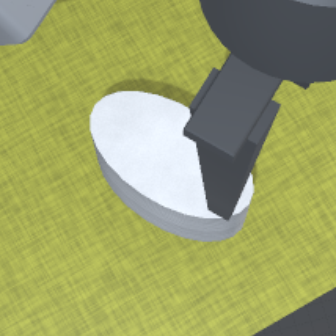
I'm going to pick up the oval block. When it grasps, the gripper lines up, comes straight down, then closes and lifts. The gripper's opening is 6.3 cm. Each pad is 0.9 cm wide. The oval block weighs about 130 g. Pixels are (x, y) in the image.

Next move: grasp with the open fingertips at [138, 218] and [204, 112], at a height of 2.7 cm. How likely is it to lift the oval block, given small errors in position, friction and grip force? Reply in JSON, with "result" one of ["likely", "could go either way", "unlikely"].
{"result": "likely"}
